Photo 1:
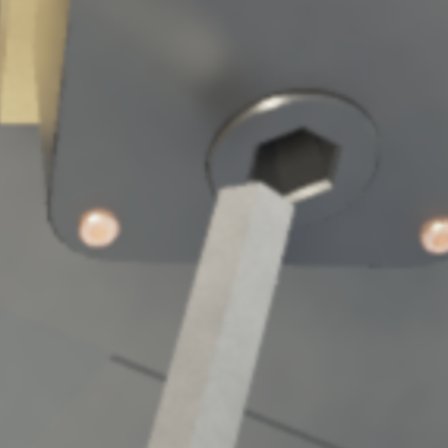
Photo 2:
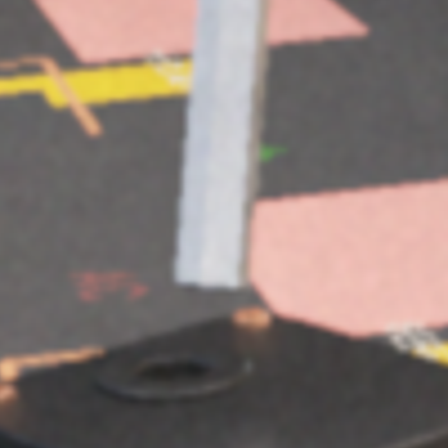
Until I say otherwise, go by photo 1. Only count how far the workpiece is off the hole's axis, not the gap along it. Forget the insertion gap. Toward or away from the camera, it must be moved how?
Away from the camera
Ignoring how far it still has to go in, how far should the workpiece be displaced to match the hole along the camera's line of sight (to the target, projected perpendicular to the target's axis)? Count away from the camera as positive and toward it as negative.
+2.8 mm
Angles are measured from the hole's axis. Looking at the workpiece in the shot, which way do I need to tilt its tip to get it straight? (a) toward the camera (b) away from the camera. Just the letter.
b
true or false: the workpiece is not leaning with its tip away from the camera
true
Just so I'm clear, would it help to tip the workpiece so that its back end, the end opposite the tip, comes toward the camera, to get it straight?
Yes
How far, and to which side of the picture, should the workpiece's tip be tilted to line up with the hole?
20° to the left
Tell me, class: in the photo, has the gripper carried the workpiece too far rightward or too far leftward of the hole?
It has carried it too far leftward.
